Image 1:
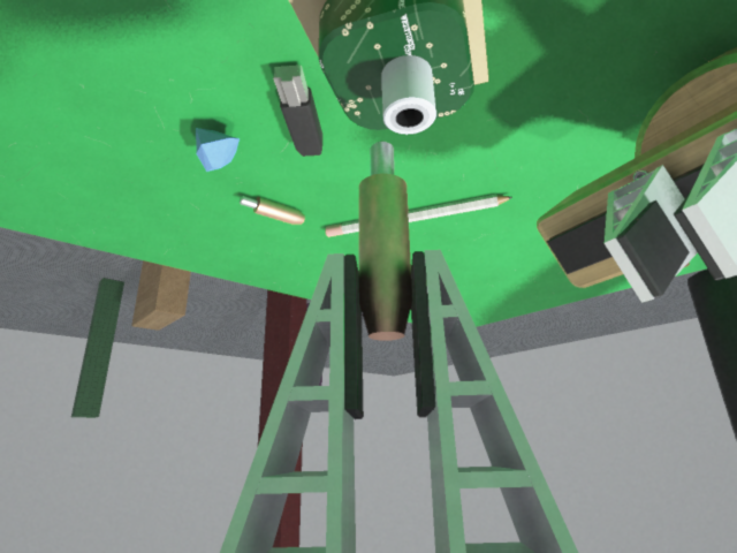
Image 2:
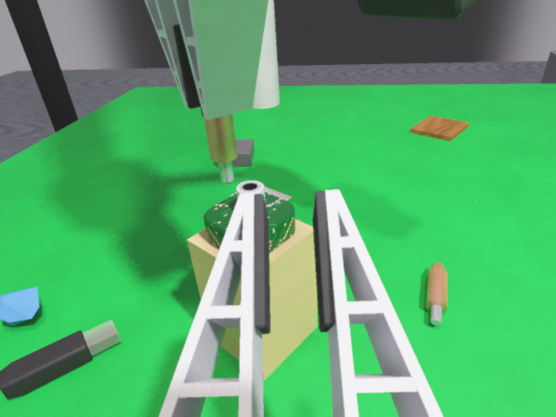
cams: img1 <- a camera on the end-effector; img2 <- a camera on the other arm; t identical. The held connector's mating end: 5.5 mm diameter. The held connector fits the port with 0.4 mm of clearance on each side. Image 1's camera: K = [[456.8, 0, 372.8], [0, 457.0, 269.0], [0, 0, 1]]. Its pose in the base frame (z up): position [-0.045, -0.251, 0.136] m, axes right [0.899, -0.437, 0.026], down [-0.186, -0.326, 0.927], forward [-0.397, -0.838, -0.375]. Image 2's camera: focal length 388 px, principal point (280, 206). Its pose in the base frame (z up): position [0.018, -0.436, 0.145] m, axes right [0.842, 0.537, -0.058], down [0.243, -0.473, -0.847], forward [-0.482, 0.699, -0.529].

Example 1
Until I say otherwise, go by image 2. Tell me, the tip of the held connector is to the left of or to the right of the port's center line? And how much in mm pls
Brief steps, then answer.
Tip at (227, 181), port at (249, 186)
Gap along the axis ≈ 2.1 mm
Pushed straight in, it lands at (228, 186)
Its miss has a component of 21.3 px to the left
Scale that way ≈ 2.43 px/mm
Offset = 21.3 / 2.43 = 8.8 mm
Answer: Left, 8.8 mm
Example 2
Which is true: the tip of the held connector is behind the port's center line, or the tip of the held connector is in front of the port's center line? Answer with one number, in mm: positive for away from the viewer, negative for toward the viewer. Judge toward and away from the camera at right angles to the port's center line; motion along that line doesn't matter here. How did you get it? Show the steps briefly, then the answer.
Image 2: tip at (227, 181), port at (249, 186)
Image 1: tip at (381, 146), port at (409, 118)
Let g be the gap along the axis, d the offset away from image 2's camera, and s the offset to the right in image 2
s ≈ -8.8 mm
In image 2 it looks 3.1 mm out along the axis: 0.88 g + 0.48 d + 0.01 s = 3.1
In image 1 it looks -6.9 mm across the axis (right is positive): -0.87 d + 0.5 s = -6.9
Solving: g = 2.1 mm, d = 2.9 mm
Answer: 2.9
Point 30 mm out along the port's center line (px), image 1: (418, 241)
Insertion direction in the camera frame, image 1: [-0.03, -0.93, 0.37]
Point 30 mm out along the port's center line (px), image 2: (241, 116)
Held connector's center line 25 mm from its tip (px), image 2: (219, 123)
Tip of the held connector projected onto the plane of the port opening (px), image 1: (381, 138)
